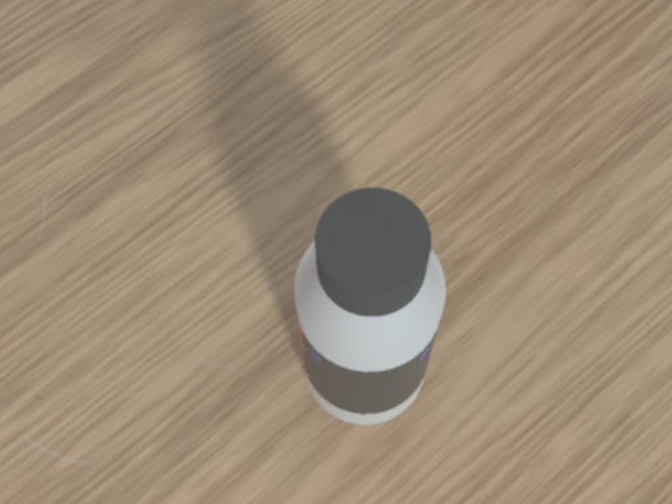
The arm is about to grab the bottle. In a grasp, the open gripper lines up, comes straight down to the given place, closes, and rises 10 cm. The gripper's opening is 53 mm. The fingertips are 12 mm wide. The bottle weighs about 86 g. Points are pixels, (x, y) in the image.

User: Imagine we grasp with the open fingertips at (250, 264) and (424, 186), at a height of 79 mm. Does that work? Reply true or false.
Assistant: false
